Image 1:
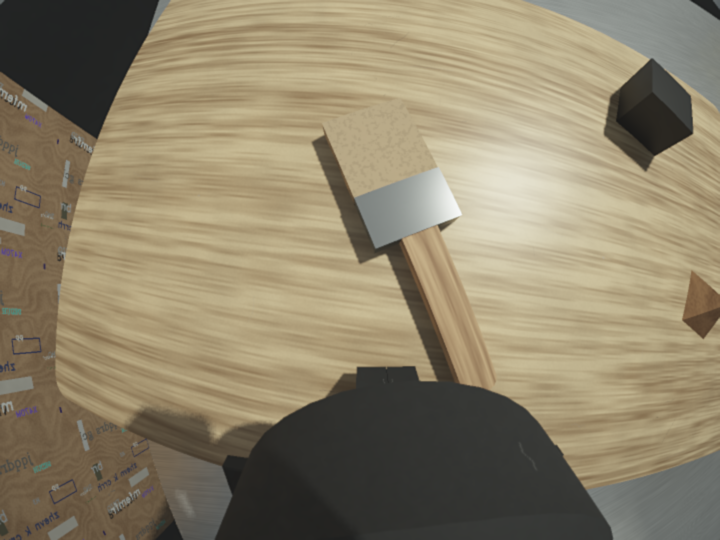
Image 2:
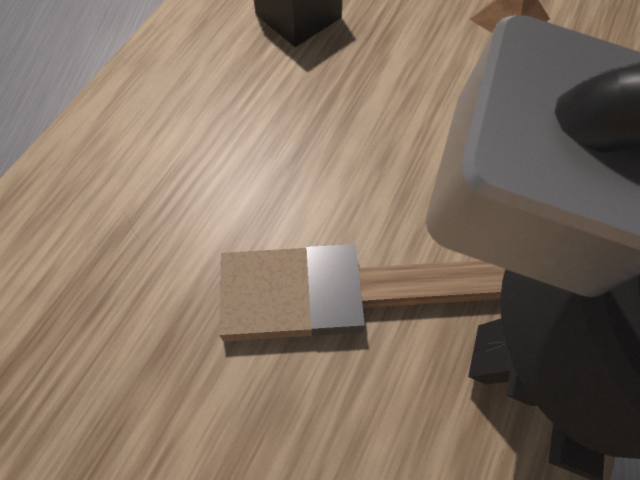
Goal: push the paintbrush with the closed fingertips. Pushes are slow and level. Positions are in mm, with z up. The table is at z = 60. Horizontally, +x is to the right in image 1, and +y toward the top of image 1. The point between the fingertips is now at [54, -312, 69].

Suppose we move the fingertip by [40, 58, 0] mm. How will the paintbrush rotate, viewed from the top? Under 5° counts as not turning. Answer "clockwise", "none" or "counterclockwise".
counterclockwise
